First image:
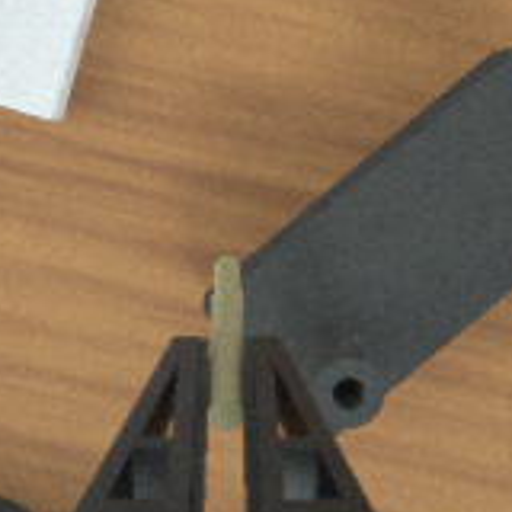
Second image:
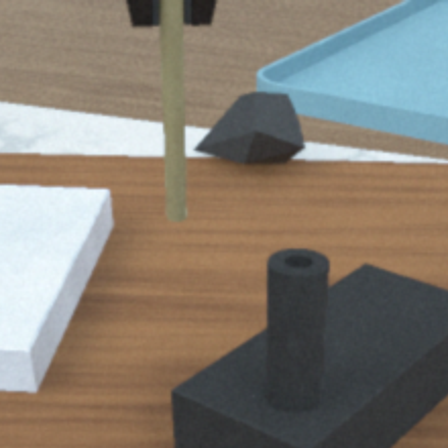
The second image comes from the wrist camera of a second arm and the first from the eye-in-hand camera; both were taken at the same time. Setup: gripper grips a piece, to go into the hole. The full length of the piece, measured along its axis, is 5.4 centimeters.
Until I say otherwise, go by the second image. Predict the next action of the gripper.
Swing the piece's back end 10.0 degrees further from the camera, pivoting on its tip. Move the piece 23 mm to the right and 17 mm nearer to the camera. Then push it straight in.

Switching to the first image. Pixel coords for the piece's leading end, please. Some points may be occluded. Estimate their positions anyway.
(227, 267)

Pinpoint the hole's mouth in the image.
(348, 394)

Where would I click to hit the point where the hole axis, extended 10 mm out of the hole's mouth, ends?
(355, 410)

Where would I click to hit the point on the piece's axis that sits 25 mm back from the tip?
(226, 324)

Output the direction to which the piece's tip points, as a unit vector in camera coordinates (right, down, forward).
[-0.02, -0.25, 0.97]

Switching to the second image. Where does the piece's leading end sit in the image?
(176, 216)

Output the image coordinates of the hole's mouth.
(298, 261)

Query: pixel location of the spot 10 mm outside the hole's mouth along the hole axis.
(300, 210)

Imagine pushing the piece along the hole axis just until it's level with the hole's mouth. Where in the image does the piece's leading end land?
(177, 224)

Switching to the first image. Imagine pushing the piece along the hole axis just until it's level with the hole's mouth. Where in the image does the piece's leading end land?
(227, 266)
